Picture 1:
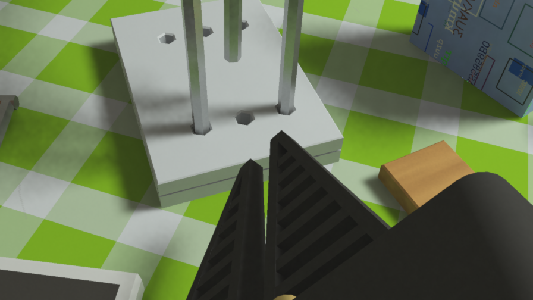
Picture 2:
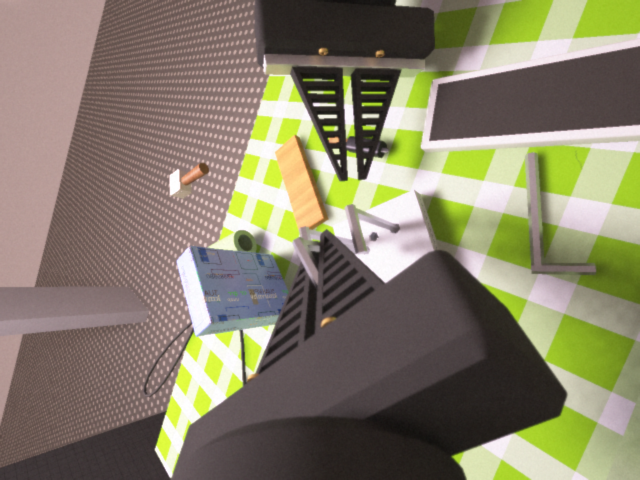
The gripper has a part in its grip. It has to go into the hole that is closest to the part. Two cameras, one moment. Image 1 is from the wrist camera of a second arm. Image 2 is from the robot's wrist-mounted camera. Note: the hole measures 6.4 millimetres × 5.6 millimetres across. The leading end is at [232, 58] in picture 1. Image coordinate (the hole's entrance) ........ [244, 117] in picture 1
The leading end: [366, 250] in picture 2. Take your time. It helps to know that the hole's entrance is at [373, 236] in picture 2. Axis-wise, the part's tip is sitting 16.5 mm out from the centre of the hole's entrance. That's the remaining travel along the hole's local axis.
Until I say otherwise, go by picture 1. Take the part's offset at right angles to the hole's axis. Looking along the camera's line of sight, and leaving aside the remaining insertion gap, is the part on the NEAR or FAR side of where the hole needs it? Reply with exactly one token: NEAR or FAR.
FAR
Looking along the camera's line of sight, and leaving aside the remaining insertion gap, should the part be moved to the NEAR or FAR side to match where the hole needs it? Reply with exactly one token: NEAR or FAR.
NEAR
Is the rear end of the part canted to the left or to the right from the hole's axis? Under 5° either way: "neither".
neither
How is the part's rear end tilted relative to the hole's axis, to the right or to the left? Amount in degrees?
1° right
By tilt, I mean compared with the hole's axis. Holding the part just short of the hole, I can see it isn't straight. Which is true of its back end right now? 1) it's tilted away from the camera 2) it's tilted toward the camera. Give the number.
1
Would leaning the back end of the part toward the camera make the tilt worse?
No
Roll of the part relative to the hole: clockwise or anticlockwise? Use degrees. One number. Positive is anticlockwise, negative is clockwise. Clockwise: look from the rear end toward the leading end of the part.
19
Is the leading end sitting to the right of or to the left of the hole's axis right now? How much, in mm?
3.7 mm left
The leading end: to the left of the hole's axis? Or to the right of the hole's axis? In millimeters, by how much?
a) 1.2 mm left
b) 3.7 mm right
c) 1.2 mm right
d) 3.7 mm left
d
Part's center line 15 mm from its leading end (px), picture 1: [232, 19]
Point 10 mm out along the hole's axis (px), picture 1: [244, 96]
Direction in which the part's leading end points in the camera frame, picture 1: [-0.05, 0.70, 0.71]
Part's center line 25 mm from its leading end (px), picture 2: [344, 248]
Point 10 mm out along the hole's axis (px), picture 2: [366, 234]
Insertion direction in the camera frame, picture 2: [0.59, 0.12, 0.80]
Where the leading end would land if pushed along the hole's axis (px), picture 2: [378, 252]
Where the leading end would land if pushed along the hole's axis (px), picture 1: [233, 95]
